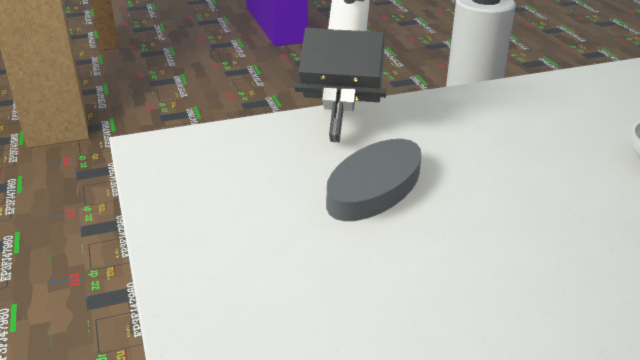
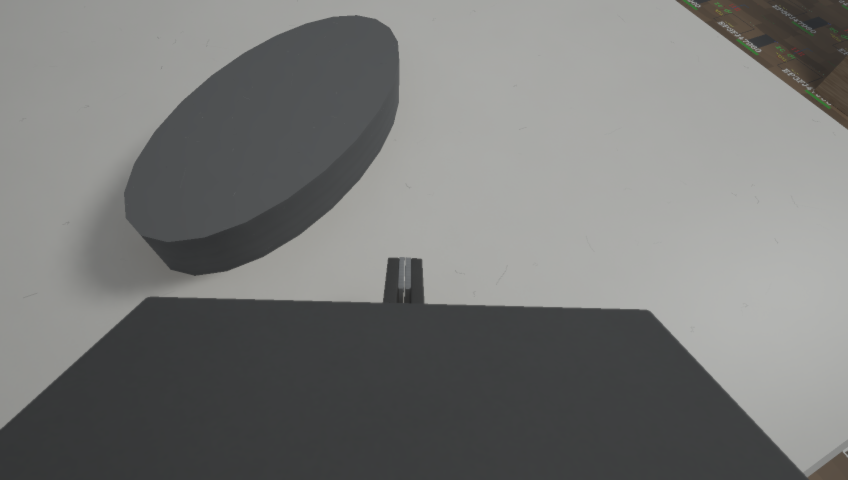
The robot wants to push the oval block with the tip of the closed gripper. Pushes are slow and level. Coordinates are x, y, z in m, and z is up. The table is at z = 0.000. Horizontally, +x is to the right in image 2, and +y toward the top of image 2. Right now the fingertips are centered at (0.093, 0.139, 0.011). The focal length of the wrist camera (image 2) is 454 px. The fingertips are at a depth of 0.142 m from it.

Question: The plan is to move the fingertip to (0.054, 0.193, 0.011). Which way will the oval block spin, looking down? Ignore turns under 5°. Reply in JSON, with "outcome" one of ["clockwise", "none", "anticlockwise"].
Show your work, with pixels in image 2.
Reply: The push goes from (404, 284) to (301, 152).
In image 2, it goes mostly up.
The center of mass is at (286, 127).
The push's line passes through the center of mass.
Pushing up, through the center of mass, slides it with almost no turn.
Answer: {"outcome": "none"}

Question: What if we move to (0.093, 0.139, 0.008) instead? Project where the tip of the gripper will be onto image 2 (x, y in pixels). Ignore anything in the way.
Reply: (404, 289)

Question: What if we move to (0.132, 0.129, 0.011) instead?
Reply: (532, 317)

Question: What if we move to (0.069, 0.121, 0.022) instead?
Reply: (313, 323)
